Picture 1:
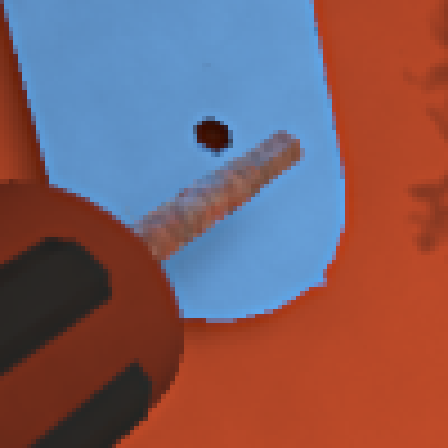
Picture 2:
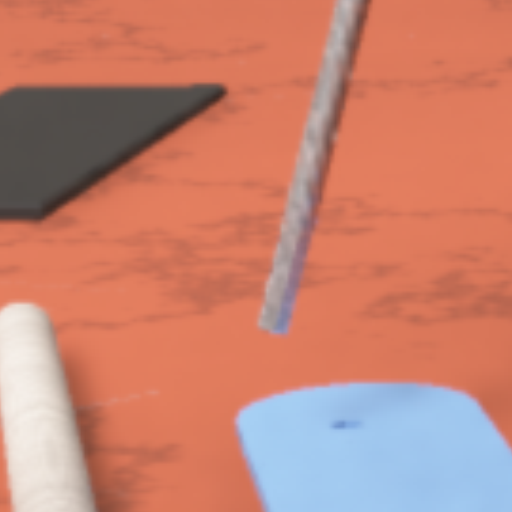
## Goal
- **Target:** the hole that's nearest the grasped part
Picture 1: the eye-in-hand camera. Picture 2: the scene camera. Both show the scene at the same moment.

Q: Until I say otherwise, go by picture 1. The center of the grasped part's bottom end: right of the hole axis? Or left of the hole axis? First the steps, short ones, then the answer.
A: Tip at (286, 148), hole at (212, 136)
Gap along the axis ≈ 10.4 mm
Pushed straight in, it lands at (291, 123)
Its miss has a component of 80.8 px right
Scale that way ≈ 11.99 px/mm
Offset = 80.8 / 11.99 = 6.7 mm
=> Right
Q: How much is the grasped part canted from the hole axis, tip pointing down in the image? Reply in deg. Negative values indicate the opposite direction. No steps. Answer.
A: -1
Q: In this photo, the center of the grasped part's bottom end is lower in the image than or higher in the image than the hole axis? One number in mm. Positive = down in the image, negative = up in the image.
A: -0.7
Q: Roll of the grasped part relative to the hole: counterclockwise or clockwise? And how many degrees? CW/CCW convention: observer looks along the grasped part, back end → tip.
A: Hard to tell from this view: probably between 9° clockwise and 19° counterclockwise. A closer look or another angle would help.
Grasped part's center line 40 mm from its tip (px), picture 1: (70, 295)
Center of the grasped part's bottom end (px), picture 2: (272, 331)
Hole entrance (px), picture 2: (346, 425)
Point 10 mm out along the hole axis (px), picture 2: (340, 328)
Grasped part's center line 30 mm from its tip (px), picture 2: (345, 35)
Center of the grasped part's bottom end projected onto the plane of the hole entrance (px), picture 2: (278, 432)
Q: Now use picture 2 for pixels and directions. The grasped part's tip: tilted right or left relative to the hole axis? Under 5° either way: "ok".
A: Left
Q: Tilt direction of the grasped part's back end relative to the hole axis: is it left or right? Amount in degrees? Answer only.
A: Right, 17°
